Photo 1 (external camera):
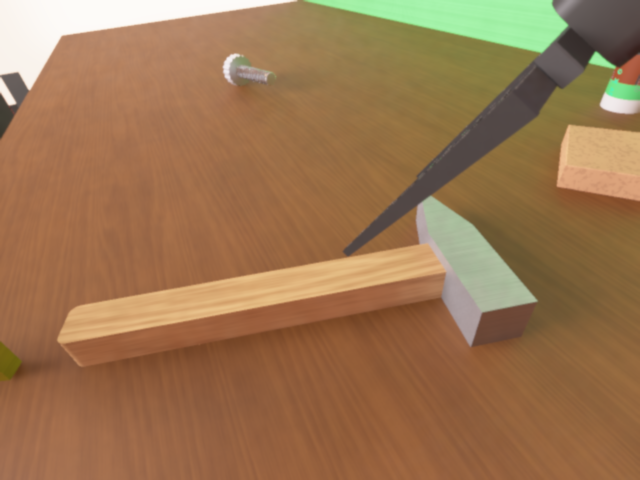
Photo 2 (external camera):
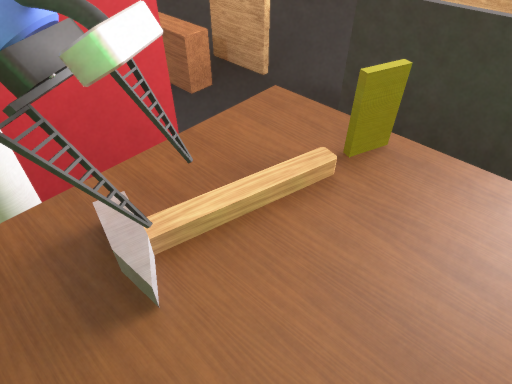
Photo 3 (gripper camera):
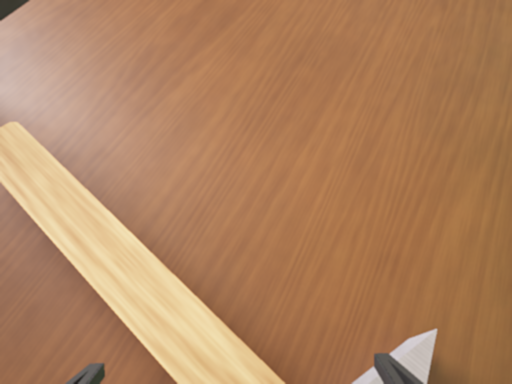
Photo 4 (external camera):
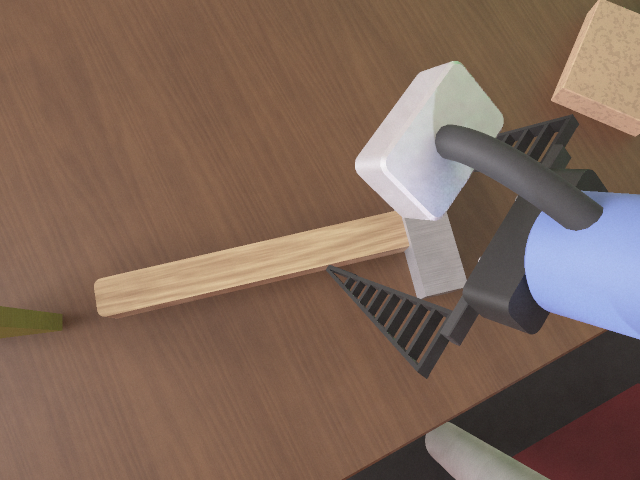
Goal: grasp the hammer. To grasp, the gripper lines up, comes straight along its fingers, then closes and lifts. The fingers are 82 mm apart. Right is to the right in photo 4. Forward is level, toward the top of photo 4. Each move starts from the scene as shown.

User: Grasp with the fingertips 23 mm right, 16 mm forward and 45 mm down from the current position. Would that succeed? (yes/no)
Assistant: no

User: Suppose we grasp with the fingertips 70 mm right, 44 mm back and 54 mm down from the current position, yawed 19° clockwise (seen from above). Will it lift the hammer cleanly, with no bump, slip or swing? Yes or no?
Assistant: No

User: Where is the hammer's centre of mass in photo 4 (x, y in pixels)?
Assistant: (405, 234)

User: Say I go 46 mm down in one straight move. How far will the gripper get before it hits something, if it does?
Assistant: About 35 mm

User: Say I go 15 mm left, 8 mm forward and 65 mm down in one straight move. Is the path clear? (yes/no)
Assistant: no

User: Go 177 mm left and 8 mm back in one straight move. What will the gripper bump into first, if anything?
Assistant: Nothing

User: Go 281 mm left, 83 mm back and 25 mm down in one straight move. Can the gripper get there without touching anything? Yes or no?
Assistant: No
